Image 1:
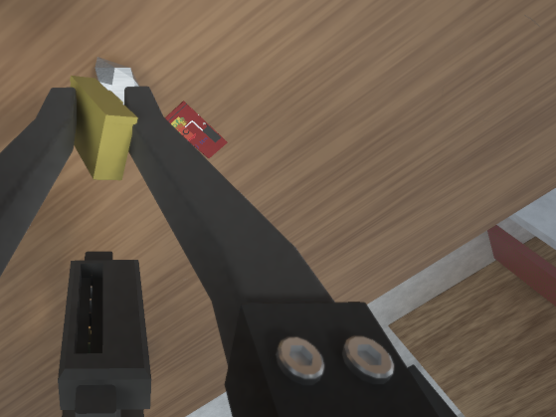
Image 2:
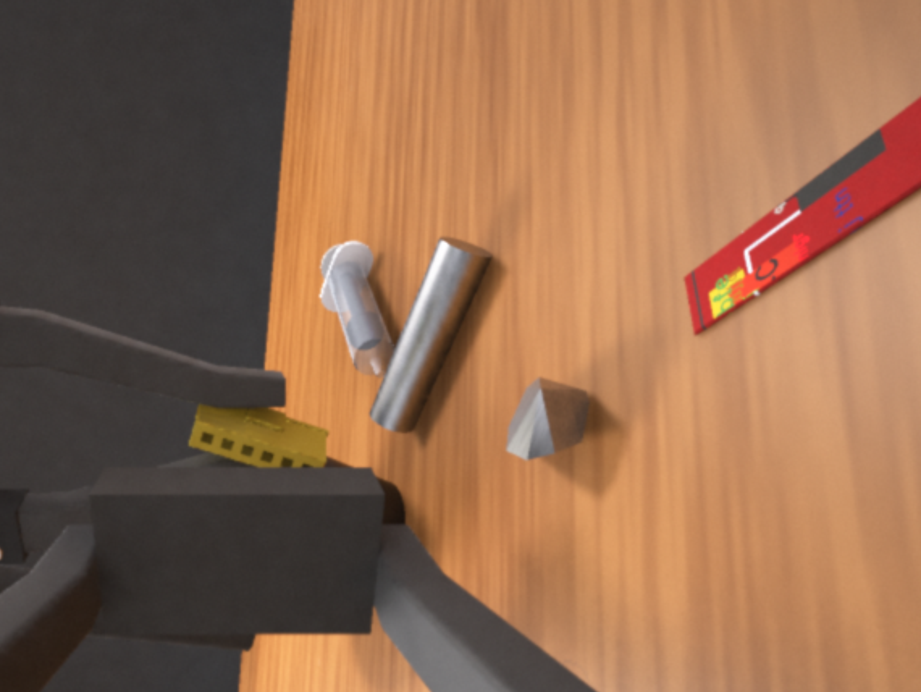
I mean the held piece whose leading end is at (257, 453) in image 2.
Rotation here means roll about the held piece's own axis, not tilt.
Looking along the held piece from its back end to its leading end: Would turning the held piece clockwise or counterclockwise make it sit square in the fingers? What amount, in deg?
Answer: clockwise, 18°
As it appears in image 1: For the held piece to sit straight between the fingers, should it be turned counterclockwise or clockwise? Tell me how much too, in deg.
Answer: clockwise, 18°
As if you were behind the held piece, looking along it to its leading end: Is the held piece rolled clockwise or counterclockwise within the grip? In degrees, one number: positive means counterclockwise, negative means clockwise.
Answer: 18
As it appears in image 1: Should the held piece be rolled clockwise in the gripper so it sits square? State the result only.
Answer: yes
